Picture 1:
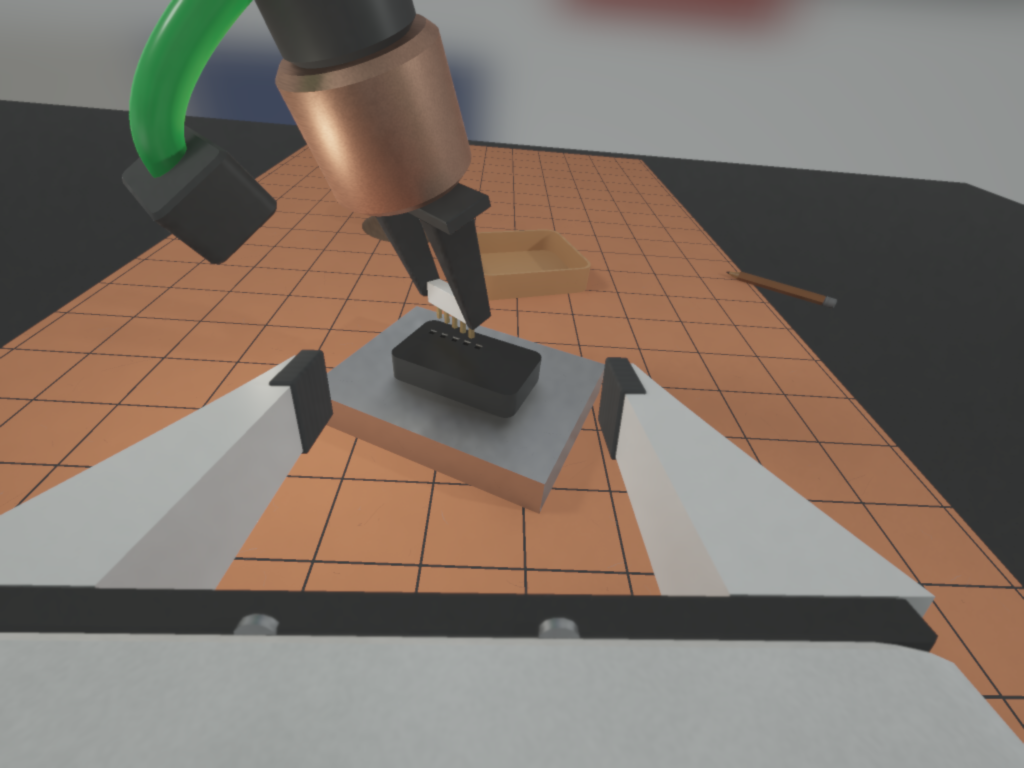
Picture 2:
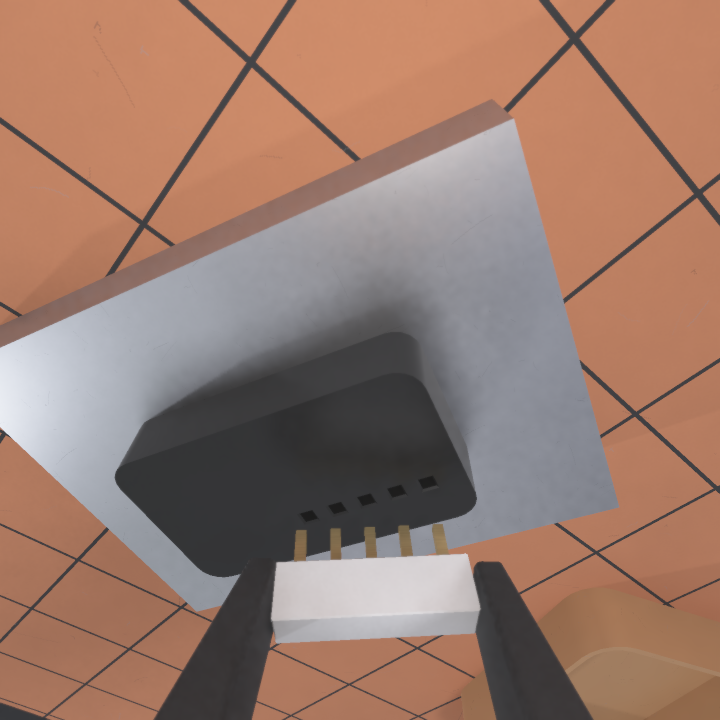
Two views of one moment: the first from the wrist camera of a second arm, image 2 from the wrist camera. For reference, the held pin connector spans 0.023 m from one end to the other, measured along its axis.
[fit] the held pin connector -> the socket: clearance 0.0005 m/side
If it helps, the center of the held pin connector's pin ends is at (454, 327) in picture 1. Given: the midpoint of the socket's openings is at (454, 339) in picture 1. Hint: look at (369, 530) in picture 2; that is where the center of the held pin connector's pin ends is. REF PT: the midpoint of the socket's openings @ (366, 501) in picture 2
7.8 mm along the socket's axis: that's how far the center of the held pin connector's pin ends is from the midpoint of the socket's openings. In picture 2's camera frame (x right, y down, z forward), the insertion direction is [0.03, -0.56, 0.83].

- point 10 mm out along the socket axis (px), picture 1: (454, 325)

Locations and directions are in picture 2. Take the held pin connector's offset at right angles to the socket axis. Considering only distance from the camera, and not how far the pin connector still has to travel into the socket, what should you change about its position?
Move it closer to the camera

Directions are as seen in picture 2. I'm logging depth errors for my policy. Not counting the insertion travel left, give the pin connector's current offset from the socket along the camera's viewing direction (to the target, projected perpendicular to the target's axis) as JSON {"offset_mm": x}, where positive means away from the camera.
{"offset_mm": 1.1}
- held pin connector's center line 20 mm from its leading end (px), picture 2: (375, 611)
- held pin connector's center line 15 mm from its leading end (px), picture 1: (454, 304)

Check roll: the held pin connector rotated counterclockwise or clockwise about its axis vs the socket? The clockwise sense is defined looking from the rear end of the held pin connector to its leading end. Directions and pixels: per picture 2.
clockwise

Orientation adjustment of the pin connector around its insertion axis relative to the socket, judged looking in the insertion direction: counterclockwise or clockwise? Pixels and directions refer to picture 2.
counterclockwise
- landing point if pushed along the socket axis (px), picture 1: (454, 338)

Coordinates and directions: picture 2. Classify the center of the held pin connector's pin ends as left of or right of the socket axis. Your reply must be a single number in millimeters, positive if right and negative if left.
1.0

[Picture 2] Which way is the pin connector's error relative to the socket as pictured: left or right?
Right
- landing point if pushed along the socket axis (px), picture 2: (370, 504)

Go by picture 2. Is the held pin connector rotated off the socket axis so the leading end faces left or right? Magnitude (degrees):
left, 4.3 deg
